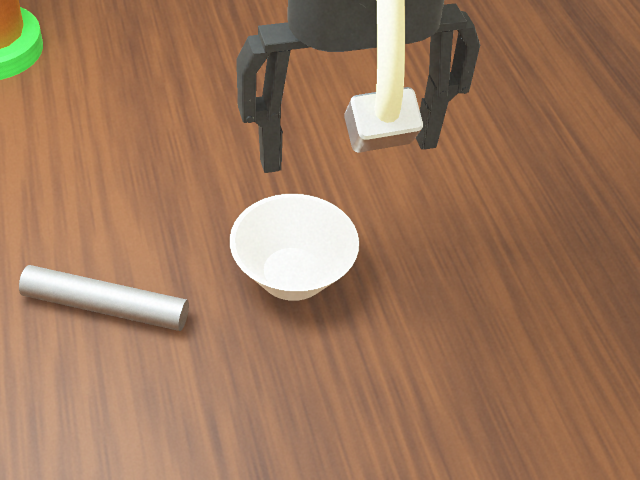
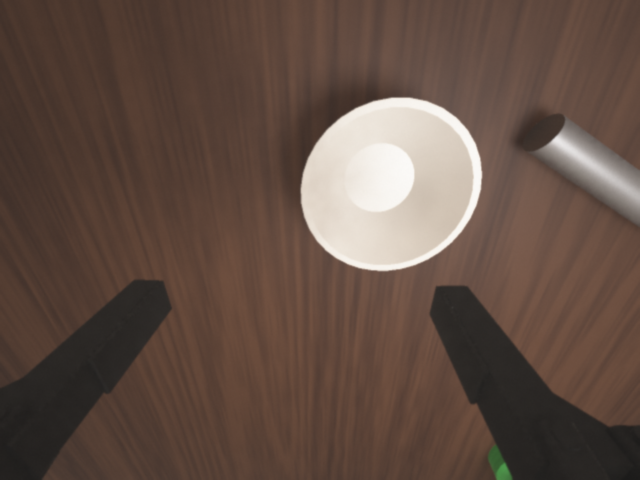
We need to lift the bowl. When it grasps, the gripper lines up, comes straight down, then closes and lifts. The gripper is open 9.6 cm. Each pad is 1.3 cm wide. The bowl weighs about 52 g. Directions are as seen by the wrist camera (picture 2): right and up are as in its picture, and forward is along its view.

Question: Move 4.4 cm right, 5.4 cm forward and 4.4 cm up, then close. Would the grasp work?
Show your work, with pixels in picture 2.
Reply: Open fingertips: (298, 196) and (472, 198)
Their height above the table: 2.1 cm
Way in: clear.
The fingers overlap it by 1.5 cm from their tips.
Width at the pads: 8.6 cm
Once gripped, the pads press on it head-on.
Weight: about 52 g
Center of mass: (382, 185), 0.6 cm horizontally from the middle of where it's gripped
The pads can hold that.
Answer: Yes
